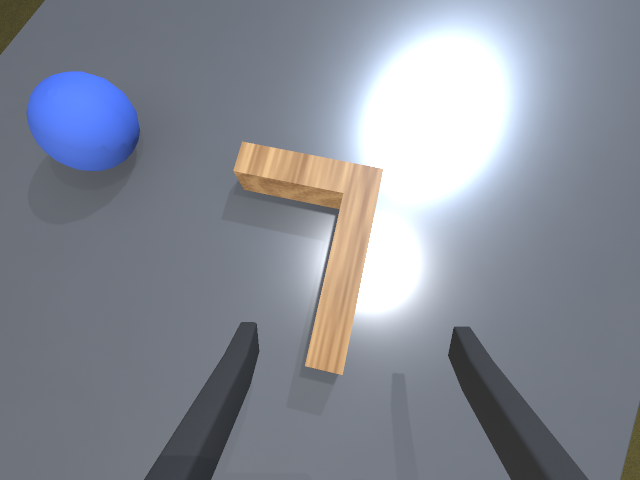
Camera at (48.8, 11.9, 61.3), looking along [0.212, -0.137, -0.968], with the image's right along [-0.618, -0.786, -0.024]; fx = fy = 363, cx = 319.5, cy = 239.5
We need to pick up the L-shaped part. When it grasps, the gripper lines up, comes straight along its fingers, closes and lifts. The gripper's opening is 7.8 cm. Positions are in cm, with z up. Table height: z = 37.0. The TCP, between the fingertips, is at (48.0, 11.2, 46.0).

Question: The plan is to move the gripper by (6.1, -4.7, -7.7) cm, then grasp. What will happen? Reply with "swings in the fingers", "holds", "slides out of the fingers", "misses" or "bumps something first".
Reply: holds

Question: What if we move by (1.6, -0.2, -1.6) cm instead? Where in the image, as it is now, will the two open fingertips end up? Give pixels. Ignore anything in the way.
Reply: (247, 305) and (417, 308)

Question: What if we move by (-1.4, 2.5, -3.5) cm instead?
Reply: (246, 394) and (408, 399)

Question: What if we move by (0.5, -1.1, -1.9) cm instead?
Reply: (277, 314) and (446, 317)

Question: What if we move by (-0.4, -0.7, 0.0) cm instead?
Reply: (278, 333) and (471, 337)
